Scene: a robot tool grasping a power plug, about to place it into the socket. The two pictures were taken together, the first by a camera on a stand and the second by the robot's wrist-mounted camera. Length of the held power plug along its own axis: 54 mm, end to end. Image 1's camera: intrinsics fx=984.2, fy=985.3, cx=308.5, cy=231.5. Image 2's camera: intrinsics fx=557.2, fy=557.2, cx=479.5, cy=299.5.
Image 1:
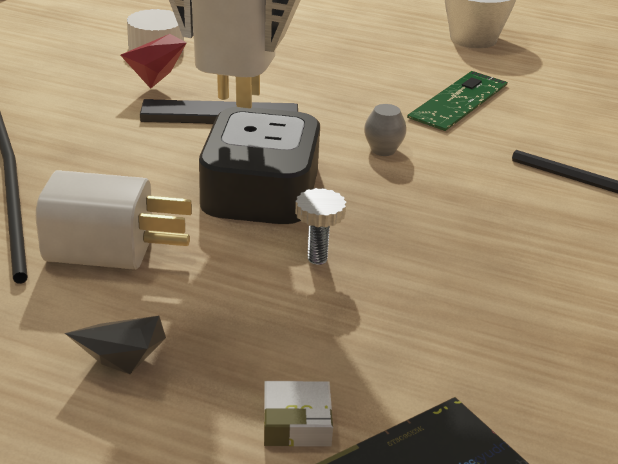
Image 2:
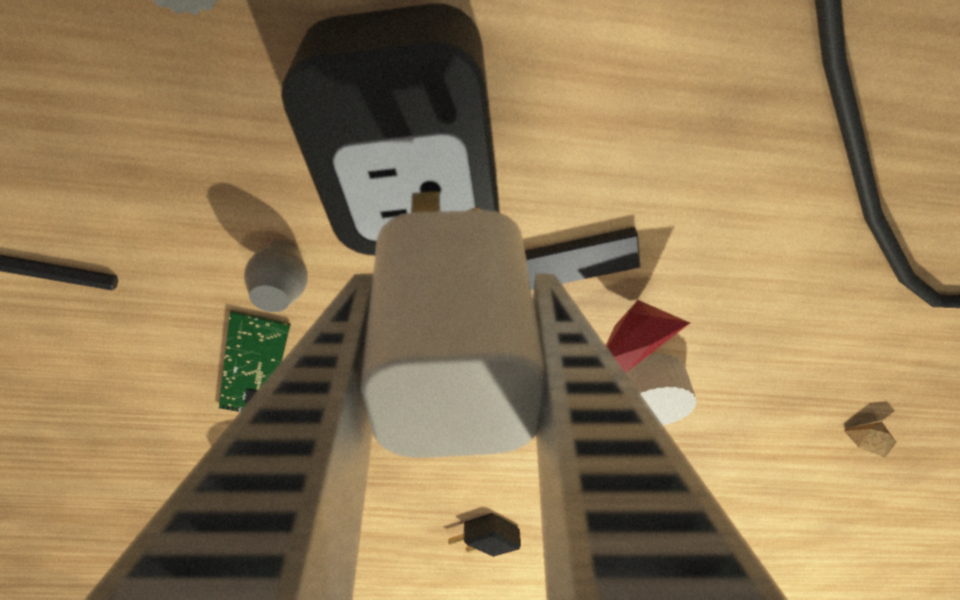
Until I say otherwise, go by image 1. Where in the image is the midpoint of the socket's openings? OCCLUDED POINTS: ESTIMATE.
(263, 130)

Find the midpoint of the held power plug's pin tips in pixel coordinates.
(236, 99)

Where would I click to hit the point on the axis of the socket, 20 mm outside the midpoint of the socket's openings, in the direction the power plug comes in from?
(264, 88)

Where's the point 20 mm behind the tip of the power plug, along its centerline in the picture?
(235, 55)

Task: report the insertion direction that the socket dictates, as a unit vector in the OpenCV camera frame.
[-0.05, 0.83, 0.56]

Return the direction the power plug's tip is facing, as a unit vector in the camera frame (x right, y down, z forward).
[-0.02, 0.83, 0.56]

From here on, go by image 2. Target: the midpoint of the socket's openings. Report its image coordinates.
(408, 192)

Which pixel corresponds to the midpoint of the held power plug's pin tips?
(449, 215)

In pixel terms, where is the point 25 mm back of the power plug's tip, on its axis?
(452, 291)

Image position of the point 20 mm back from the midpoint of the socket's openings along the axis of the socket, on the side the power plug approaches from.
(402, 243)

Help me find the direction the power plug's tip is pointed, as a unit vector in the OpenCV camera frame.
[-0.06, -0.73, 0.69]

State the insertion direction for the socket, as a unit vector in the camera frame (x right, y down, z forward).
[-0.03, -0.73, 0.68]

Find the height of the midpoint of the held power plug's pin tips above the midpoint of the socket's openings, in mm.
14.6 mm

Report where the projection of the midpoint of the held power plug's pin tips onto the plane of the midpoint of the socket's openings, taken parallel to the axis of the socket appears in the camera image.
(450, 179)

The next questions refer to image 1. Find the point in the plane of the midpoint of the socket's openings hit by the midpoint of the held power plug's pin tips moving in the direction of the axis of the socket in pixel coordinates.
(236, 130)

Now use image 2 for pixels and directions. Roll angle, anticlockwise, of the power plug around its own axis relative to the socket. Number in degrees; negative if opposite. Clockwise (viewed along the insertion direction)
-7

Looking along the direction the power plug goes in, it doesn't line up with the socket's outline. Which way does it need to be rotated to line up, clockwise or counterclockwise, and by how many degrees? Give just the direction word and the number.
counterclockwise 7

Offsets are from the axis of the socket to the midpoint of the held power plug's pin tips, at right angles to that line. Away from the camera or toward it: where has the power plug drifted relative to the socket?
Toward it

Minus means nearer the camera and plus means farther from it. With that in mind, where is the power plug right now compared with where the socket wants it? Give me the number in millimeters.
-4.9 mm

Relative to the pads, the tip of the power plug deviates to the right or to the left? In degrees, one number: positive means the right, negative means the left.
-3

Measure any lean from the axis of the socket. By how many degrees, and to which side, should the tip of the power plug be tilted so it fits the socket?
2° to the right

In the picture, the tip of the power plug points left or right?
left

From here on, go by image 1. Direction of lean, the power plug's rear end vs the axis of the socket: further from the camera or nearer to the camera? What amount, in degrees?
0°

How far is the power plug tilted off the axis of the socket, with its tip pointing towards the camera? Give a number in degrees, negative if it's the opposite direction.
0
